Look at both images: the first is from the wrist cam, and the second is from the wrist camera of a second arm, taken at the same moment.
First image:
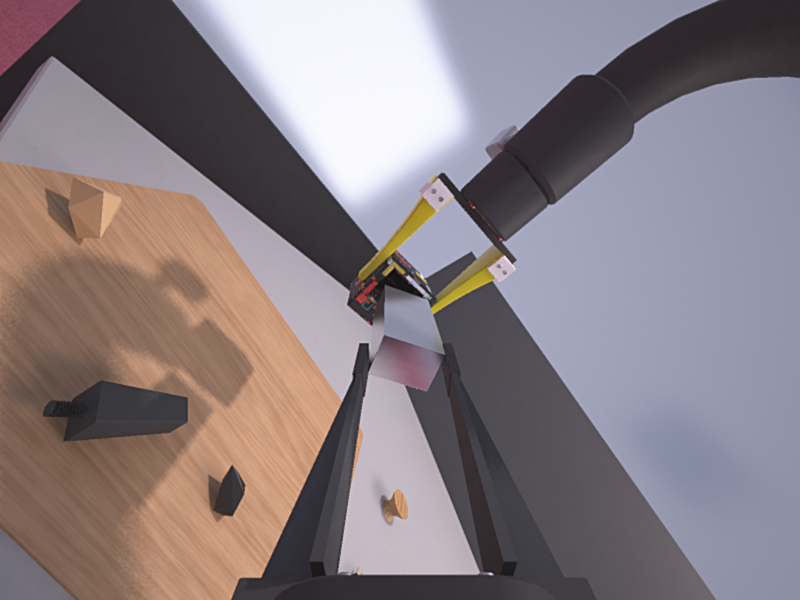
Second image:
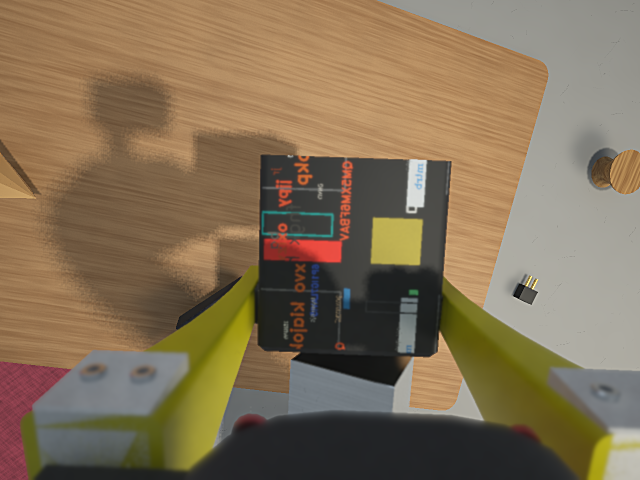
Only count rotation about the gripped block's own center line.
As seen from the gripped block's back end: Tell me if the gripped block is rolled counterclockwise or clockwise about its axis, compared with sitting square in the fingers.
clockwise

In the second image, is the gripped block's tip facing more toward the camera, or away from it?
toward

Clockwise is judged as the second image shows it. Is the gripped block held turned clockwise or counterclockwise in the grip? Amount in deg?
counterclockwise, 21°
